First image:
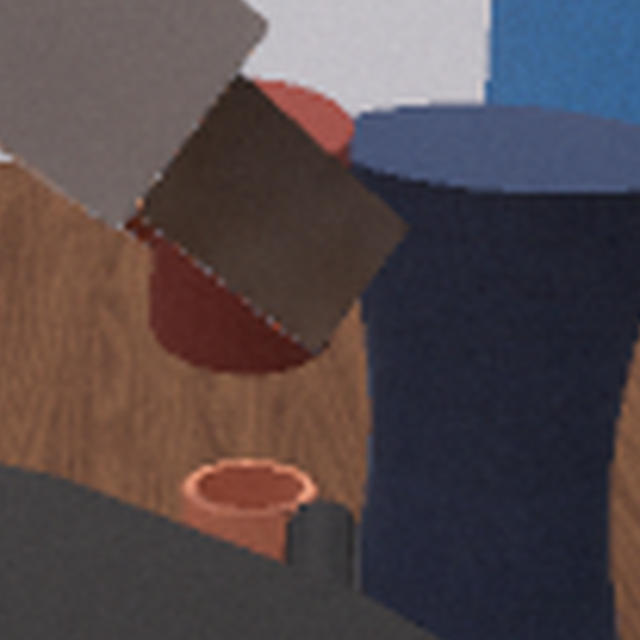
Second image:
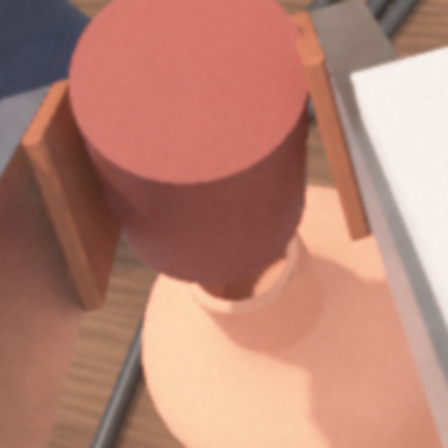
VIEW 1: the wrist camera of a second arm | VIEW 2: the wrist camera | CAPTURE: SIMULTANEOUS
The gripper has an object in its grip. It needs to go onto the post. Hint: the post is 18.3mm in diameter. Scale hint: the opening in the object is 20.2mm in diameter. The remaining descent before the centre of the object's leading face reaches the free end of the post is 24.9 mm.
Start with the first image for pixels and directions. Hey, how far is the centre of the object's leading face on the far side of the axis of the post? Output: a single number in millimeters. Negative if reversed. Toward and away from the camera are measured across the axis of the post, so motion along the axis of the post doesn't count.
-4

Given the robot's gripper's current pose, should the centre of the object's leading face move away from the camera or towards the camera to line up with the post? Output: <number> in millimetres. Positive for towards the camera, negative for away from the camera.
-4

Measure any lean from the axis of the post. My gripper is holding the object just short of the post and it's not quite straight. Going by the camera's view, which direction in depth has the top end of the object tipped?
Toward the camera
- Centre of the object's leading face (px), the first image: (241, 324)
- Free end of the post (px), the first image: (249, 486)
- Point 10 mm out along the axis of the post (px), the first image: (251, 418)
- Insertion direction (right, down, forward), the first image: [-0.04, 0.92, 0.38]
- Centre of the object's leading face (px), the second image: (209, 193)
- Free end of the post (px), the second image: (237, 252)
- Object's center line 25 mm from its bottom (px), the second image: (192, 96)
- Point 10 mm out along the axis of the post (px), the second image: (218, 224)
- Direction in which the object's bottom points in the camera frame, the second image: [0.06, 0.44, 0.90]
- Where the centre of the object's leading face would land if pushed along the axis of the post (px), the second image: (260, 269)
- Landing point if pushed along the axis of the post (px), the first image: (238, 498)

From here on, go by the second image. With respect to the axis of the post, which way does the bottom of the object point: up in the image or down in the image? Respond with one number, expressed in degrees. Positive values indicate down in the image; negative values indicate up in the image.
-3

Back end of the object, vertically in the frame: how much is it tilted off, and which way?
3°, down
